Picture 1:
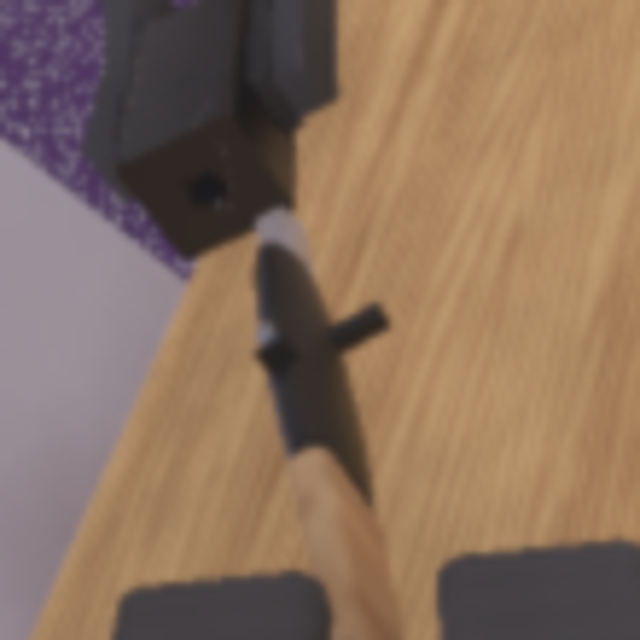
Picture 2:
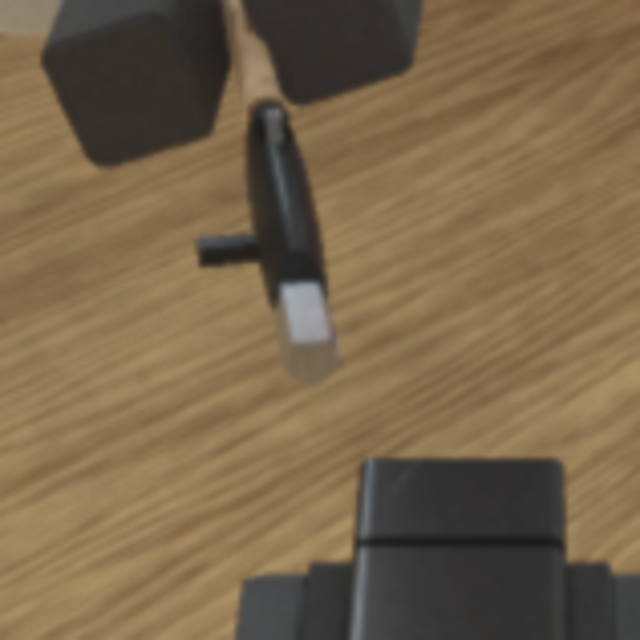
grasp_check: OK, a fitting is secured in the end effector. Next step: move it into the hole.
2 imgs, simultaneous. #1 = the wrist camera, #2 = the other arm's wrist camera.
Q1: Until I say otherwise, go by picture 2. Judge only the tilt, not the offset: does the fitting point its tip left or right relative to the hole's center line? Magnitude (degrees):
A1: right, 9 degrees
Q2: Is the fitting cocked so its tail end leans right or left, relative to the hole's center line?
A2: left
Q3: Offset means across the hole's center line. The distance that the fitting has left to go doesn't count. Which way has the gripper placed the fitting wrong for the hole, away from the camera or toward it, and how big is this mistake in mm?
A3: Toward the camera, 2.3 mm.
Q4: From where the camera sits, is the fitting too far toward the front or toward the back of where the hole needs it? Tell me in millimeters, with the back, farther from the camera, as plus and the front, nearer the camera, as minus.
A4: -2.3 mm
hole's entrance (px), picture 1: (206, 190)
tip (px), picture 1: (277, 227)
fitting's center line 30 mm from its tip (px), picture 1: (345, 541)
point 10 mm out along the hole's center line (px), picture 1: (197, 268)
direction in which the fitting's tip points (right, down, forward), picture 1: [-0.17, -0.41, 0.89]
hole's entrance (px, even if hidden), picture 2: (463, 545)
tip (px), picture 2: (313, 362)
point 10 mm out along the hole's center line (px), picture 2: (466, 448)
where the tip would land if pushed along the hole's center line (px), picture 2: (298, 496)
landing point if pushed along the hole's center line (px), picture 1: (281, 117)
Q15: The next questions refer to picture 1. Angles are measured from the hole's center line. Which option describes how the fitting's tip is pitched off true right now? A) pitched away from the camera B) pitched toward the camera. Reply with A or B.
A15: A
